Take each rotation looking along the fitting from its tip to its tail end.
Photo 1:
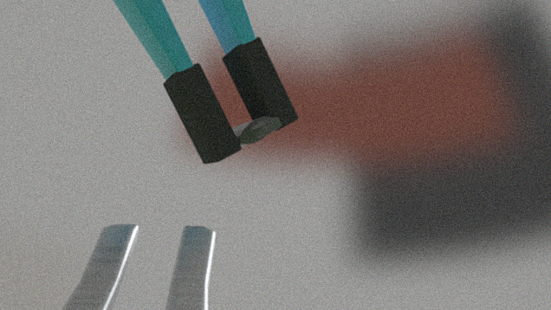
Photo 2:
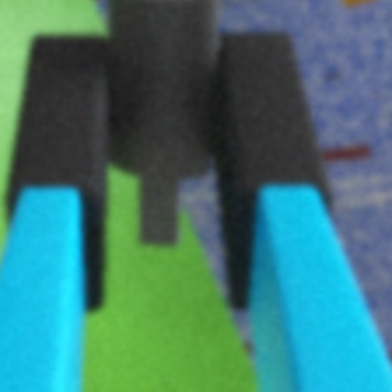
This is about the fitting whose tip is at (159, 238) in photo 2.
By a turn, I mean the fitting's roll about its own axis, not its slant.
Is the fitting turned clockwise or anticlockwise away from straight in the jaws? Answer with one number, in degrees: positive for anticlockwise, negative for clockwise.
7

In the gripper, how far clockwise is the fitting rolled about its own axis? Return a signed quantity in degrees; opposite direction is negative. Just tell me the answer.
-7
